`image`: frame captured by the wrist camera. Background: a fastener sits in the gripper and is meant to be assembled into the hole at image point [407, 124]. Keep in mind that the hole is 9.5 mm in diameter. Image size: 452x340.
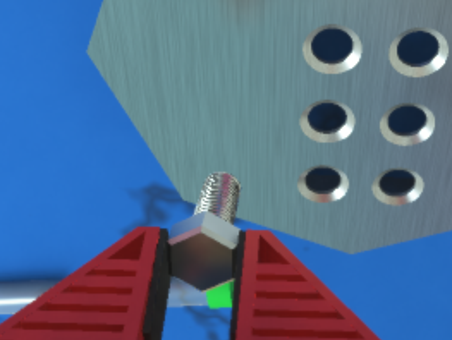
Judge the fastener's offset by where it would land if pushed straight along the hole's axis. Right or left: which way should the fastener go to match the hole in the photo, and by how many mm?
Right, 40.8 mm
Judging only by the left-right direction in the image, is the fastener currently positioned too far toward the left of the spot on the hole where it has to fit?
Yes
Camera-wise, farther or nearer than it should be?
Nearer
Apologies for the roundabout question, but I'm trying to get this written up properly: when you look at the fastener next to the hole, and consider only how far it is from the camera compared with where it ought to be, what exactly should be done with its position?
Move it farther from the camera
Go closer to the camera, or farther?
Farther.
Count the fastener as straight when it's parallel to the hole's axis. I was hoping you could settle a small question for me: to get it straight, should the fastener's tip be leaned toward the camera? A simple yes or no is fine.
Yes
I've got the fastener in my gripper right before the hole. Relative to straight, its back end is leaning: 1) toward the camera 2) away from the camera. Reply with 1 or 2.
1
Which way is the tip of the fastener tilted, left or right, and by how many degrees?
Right, 2 degrees
